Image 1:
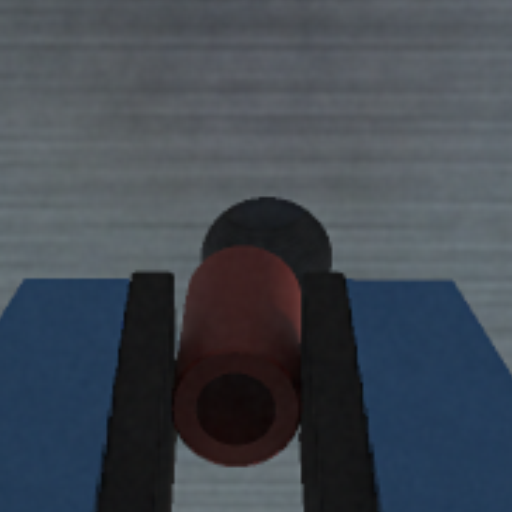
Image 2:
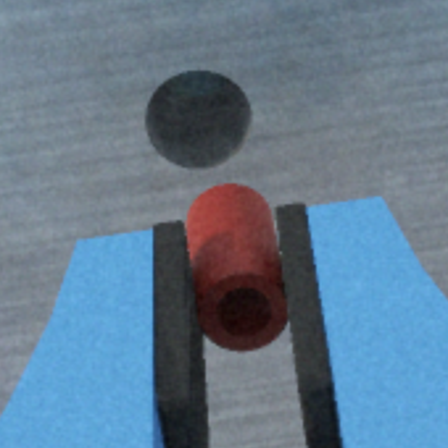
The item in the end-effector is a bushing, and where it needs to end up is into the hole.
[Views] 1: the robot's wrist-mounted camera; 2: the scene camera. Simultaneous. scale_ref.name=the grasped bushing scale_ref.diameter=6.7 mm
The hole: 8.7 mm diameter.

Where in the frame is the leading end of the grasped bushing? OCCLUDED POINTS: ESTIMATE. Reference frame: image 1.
(243, 299)
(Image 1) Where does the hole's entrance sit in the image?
(266, 258)
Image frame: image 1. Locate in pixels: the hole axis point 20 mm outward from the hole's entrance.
(271, 392)
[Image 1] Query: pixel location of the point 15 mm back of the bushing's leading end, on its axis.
(235, 408)
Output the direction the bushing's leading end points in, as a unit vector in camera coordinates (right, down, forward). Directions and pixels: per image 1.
[0.04, -0.34, 0.94]
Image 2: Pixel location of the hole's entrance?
(198, 120)
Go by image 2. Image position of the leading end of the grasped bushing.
(229, 222)
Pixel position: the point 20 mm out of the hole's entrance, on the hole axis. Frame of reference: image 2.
(205, 217)
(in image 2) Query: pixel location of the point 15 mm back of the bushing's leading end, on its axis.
(243, 311)
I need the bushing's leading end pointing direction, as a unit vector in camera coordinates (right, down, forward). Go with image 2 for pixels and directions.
[-0.10, -0.42, 0.90]
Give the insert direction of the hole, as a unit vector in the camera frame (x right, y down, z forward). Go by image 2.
[-0.07, -0.40, 0.92]
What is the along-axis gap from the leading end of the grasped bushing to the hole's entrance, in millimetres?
14 mm
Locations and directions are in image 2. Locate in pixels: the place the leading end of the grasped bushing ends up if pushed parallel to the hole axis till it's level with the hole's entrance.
(223, 153)
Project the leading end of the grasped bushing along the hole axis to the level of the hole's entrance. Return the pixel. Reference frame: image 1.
(243, 213)
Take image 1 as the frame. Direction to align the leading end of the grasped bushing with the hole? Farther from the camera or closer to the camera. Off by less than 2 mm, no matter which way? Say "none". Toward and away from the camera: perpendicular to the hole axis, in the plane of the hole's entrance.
farther
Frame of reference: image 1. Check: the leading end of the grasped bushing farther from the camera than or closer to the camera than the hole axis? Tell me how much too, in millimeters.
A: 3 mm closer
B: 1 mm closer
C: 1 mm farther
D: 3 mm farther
A
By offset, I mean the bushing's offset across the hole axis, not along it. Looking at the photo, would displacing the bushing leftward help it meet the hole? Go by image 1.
No
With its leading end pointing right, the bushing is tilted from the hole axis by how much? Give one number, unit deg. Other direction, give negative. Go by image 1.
2
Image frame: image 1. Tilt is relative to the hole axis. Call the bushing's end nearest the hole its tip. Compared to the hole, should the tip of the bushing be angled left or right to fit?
Left.
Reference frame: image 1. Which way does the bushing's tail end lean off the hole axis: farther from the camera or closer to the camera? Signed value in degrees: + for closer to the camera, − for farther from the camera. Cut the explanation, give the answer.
2
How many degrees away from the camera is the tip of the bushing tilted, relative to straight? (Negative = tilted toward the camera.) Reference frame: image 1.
2°
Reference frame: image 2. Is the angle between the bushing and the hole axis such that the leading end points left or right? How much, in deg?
left, 2°
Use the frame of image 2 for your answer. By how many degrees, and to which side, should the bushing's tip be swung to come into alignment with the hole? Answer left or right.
2 degrees, right
